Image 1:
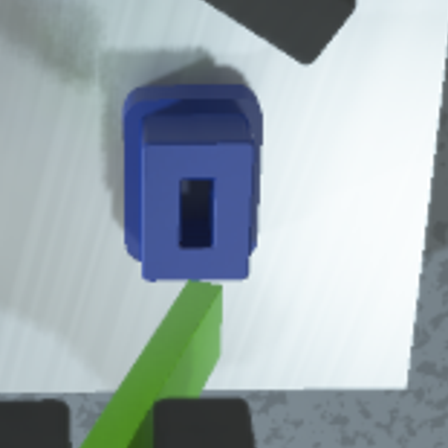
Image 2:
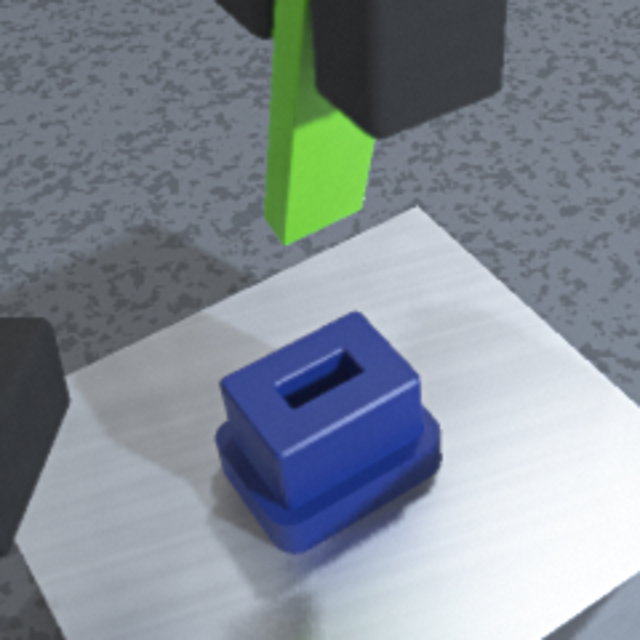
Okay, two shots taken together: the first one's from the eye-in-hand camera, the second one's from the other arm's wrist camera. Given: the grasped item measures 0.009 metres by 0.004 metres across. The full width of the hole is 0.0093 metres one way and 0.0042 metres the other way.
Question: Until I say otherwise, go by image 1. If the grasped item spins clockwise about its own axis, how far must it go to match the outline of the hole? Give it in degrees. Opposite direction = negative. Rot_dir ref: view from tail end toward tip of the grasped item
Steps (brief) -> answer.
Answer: Across its tip, its midline runs from [187, 315] to [222, 320]
Matched to the hole, that would run from [187, 315] to [222, 320]
So it's rolled about 0°
=> 0

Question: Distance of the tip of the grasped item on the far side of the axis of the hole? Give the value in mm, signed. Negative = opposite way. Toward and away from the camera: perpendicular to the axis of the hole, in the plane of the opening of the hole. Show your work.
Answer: Image 1: tip at [204, 318], hole at [197, 214]
Image 2: tip at [312, 213], hole at [319, 378]
Let g be the gap along the axis, d the offset away from image 1's camera, and s the offset to the right in image 1
s ≈ -1.0 mm
In image 1 it looks 11.2 mm out along the axis: 0.41 g + 0.91 d + 0.01 s = 11.2
In image 2 it looks 16.0 mm out along the axis: 0.66 g + 0.42 d + 0.62 s = 16.0
Solving: g = 24.3 mm, d = 1.4 mm
=> +1.4

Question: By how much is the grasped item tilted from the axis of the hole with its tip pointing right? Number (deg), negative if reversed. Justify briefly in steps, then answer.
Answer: Tip at [204, 318]
20 mm back along its center line: [149, 411]
If it were straight, that would be at [219, 418]
The difference has a component of 68.4 px left
At about 10.41 px/mm, that's 68.4 / 10.41 = 6.6 mm
Its tail end leans asin(6.6 / 20) = 19° that way, so its tip points right
=> +19

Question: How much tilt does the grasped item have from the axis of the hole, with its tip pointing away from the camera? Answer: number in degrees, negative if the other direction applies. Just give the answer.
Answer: +4
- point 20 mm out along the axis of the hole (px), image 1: [209, 287]
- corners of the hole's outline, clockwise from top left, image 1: [181, 179], [215, 179], [213, 247], [179, 248]
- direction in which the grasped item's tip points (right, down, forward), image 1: [0.34, -0.47, 0.82]
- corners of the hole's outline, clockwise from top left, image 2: [273, 385], [344, 348], [364, 370], [293, 409]
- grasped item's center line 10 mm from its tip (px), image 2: [320, 154]
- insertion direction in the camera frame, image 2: [0.04, 0.72, 0.69]
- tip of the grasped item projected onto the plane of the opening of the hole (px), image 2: [335, 375]
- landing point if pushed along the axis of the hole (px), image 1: [191, 226]
